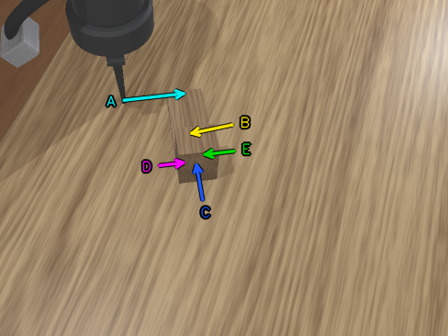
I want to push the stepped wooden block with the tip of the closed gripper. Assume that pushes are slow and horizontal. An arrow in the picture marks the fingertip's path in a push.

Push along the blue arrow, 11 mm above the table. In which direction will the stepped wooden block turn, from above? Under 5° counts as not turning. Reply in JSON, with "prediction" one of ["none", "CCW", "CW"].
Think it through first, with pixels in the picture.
The push goes from [202, 199] to [196, 165].
In the picture, it goes mostly up.
The center of mass is at [193, 143]. Projected to the push's height, it's at [193, 149].
The push's line passes through the center of mass.
Pushing up, through the center of mass, slides it with almost no turn.
Answer: {"prediction": "none"}
